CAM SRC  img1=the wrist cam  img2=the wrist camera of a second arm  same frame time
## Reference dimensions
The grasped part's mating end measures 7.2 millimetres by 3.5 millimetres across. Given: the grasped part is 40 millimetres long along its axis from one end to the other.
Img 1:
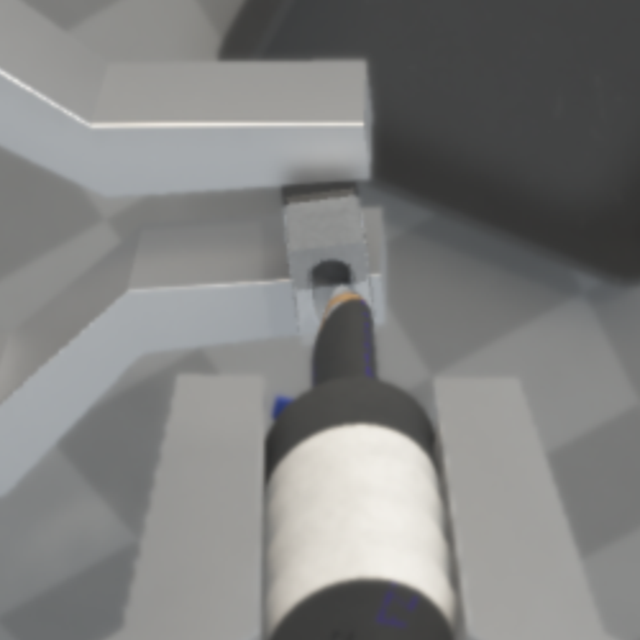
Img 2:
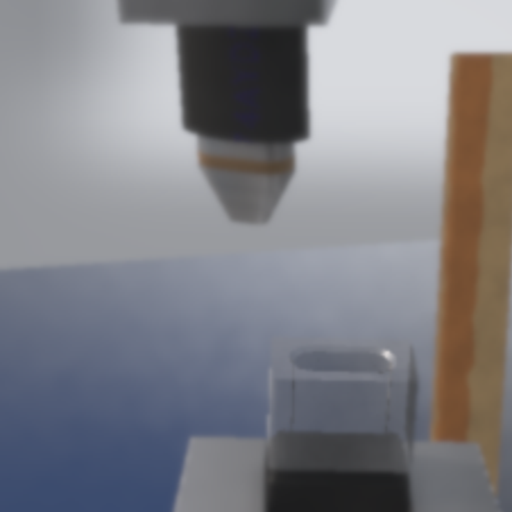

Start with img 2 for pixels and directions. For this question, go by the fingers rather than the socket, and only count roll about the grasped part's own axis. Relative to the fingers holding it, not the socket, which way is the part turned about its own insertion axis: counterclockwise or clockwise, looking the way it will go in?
Clockwise

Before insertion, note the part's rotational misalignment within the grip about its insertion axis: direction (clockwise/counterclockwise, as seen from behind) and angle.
Clockwise, 14°
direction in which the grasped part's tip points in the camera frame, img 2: [0.02, 0.87, 0.48]

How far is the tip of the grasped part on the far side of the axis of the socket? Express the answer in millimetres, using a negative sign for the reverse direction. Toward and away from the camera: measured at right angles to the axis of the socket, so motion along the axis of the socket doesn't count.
0.3

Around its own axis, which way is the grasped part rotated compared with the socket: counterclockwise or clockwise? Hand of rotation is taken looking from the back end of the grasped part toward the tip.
clockwise
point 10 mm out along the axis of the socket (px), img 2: (349, 235)
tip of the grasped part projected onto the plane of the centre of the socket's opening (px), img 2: (246, 353)
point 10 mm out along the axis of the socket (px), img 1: (341, 362)
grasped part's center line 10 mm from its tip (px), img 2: (243, 85)
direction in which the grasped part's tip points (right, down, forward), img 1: [-0.02, -0.54, 0.84]
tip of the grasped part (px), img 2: (249, 219)
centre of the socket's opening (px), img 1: (333, 295)
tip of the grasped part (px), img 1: (339, 300)
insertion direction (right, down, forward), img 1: [-0.07, -0.58, 0.81]

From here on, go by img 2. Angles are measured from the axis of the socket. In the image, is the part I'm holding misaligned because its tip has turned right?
Yes

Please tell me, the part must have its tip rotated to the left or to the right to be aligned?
To the left.
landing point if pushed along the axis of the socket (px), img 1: (330, 229)
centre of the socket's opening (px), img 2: (342, 358)

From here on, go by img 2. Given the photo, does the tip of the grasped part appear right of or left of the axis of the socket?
left

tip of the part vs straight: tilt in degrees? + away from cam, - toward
+3°
